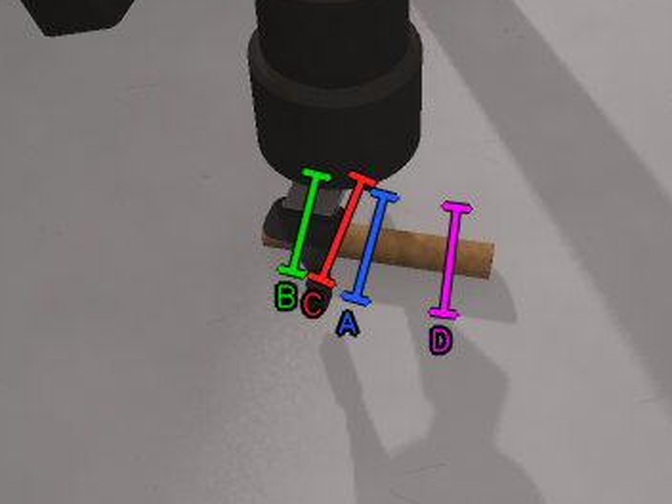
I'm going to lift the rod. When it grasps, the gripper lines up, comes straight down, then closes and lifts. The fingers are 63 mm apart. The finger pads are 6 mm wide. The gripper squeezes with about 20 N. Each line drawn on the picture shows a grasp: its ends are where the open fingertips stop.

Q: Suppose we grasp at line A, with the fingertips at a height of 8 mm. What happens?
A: It's held firmly, and lifts cleanly.
